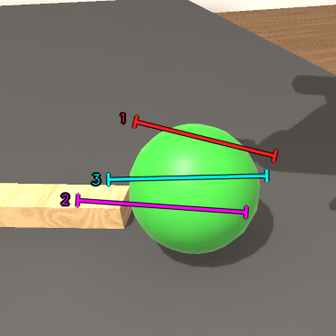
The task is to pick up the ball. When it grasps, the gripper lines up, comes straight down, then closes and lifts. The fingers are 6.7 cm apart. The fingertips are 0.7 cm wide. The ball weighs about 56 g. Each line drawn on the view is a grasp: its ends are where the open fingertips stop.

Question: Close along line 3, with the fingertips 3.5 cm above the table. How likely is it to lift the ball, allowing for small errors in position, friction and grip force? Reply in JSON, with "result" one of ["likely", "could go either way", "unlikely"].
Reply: {"result": "likely"}
